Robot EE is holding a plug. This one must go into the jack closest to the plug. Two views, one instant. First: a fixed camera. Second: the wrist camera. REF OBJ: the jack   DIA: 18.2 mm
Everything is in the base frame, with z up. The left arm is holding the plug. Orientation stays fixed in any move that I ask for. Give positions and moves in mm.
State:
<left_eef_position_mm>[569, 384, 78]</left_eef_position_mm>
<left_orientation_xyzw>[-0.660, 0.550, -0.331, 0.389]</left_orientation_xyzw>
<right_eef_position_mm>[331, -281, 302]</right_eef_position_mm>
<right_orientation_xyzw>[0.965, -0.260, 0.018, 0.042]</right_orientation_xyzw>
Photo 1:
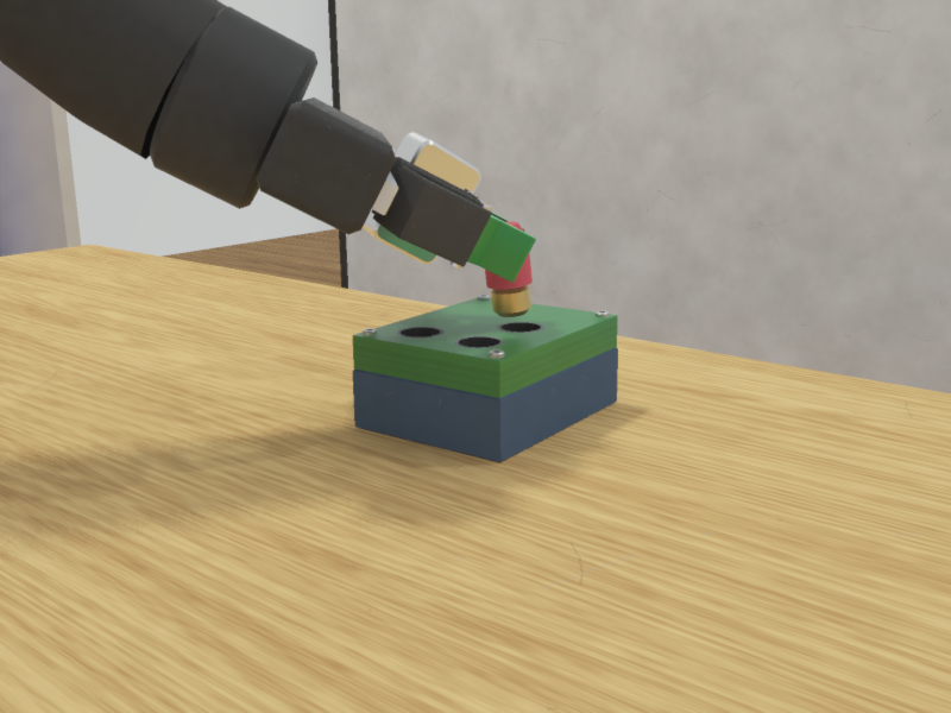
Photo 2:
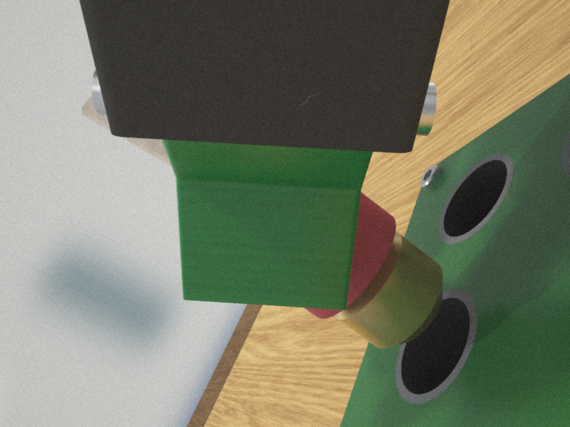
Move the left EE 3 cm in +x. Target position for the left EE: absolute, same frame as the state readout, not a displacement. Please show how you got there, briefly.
Now at [569, 384, 78]
Move by [30, 0, 0]
x: 569 + 30 = 599
y: 384 + 0 = 384
z: 78 + 0 = 78
=> [599, 384, 78]
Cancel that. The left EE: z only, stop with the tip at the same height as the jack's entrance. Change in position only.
[0, 0, -6]
